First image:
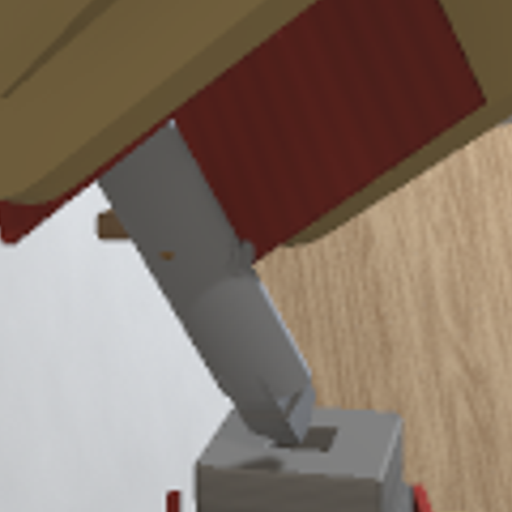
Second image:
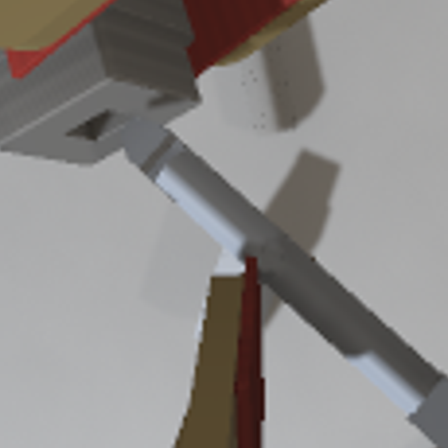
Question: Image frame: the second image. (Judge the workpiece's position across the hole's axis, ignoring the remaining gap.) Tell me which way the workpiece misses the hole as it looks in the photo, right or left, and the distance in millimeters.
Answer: Right, 3 millimeters
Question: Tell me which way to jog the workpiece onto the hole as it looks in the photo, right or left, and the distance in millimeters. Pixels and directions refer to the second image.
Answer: Left, 3 millimeters
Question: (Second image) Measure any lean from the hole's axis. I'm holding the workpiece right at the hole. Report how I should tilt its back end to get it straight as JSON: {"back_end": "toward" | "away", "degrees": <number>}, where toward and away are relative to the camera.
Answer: {"back_end": "toward", "degrees": 5}
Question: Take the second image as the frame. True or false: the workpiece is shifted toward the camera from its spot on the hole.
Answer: True
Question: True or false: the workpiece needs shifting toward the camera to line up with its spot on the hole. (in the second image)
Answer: False
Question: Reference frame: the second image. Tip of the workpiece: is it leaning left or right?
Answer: Left.
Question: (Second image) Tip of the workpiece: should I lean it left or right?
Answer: Right.
